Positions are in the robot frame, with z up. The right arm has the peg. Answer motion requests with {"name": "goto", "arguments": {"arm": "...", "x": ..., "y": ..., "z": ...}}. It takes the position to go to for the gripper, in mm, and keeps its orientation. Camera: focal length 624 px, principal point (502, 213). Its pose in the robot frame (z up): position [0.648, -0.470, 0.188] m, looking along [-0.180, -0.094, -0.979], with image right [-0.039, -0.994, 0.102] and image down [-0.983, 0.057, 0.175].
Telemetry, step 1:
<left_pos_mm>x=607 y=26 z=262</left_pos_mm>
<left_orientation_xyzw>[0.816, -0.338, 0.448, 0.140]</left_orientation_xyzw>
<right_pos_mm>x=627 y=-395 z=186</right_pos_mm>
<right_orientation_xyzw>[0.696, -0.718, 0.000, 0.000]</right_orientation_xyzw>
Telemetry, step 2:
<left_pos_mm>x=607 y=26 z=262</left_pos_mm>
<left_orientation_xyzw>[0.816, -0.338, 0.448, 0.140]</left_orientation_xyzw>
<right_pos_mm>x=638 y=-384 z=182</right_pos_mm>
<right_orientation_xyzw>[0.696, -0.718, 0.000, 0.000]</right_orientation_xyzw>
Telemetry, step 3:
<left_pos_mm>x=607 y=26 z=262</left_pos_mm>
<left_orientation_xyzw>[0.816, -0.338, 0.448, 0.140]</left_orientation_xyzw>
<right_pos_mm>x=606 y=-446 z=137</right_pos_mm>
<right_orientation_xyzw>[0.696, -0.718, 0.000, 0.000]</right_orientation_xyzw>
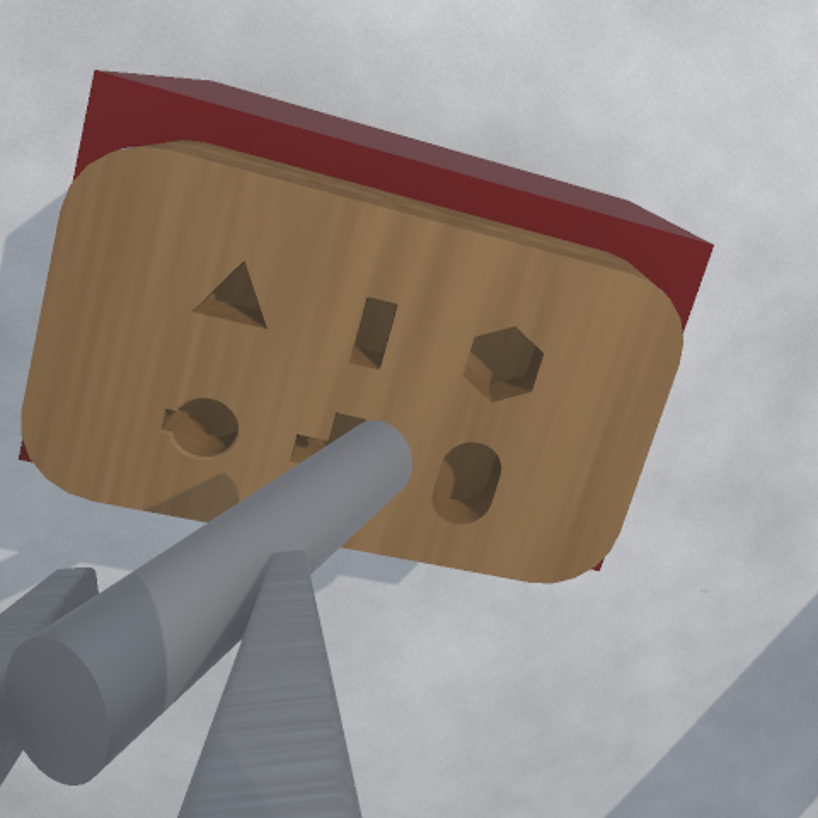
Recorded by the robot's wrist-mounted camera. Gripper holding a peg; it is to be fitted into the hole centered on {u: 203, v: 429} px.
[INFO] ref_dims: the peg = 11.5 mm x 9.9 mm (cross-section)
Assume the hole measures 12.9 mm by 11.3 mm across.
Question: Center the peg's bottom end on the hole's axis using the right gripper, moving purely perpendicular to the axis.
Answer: {"name": "goto", "arguments": {"arm": "right", "x": 595, "y": -411, "z": 137}}
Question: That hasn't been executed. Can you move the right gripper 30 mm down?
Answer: {"name": "goto", "arguments": {"arm": "right", "x": 606, "y": -446, "z": 107}}
